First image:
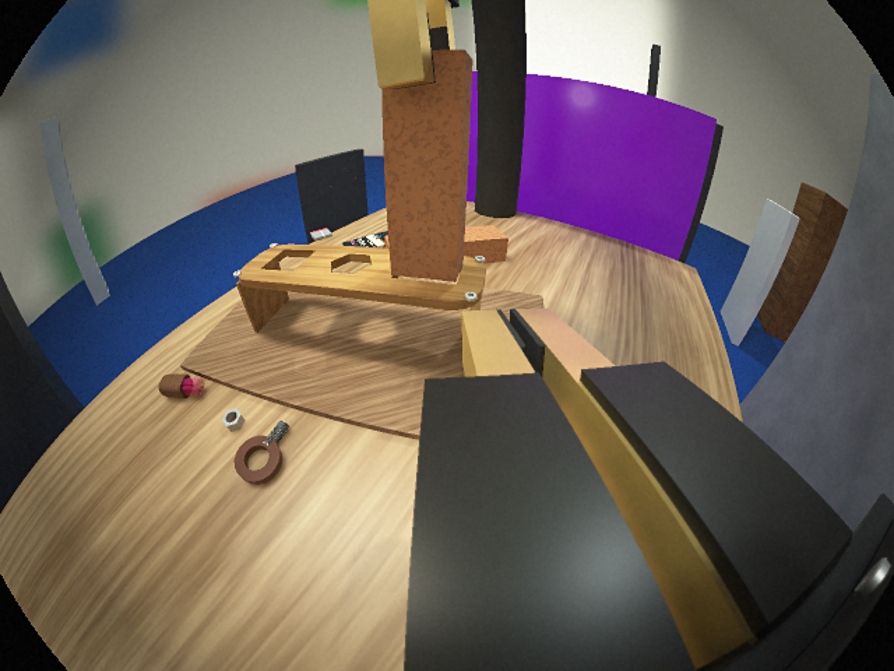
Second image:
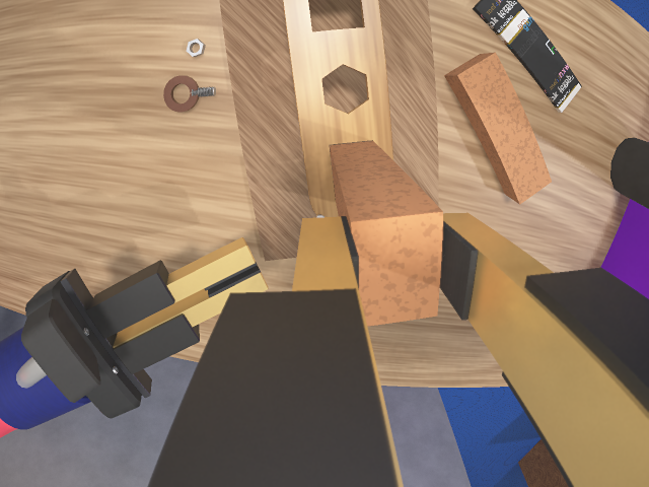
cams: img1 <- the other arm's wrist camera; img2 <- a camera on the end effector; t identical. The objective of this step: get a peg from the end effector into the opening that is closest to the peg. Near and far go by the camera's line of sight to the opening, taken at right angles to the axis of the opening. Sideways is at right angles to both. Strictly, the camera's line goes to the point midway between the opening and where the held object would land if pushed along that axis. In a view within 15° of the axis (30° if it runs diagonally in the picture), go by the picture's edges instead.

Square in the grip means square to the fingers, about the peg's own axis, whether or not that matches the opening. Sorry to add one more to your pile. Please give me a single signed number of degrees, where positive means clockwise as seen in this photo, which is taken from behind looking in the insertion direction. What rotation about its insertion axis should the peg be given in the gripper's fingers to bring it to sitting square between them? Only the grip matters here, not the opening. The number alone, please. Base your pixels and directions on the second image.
5
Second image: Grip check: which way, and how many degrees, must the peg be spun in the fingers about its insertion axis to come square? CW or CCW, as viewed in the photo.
CW 5°
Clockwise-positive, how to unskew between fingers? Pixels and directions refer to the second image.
+5°
